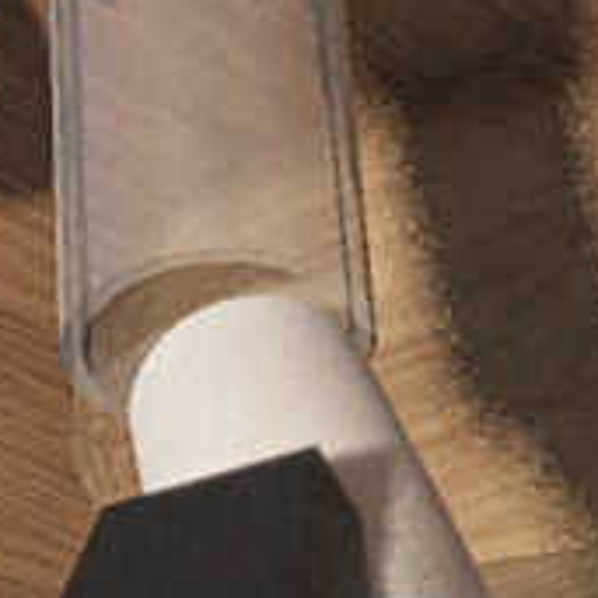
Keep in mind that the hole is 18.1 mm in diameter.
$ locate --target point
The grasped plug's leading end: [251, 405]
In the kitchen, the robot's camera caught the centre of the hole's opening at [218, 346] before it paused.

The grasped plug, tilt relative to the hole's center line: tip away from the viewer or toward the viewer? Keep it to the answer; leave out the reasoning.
Away

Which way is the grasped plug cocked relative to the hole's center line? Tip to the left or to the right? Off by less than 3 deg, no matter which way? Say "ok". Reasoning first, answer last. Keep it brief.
Tip at [251, 405]
10 mm back along its center line: [282, 491]
If it were straight, that would be at [260, 537]
The difference has a component of 23.8 px to the right
At about 16.05 px/mm, that's 23.8 / 16.05 = 1.5 mm
Its tail end leans asin(1.5 / 10) = 9° that way, so its tip points to the left
Final answer: Left

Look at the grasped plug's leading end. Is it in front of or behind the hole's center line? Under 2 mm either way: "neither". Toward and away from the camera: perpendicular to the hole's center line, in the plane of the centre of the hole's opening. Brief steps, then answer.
Tip at [251, 405], hole at [218, 346]
Gap along the axis ≈ 5.3 mm
Pushed straight in, it lands at [246, 337]
Its miss has a component of 7.3 px toward the viewer
Scale that way ≈ 8.95 px/mm
Offset = 7.3 / 8.95 = 0.8 mm
Final answer: neither
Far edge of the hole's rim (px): [224, 422]
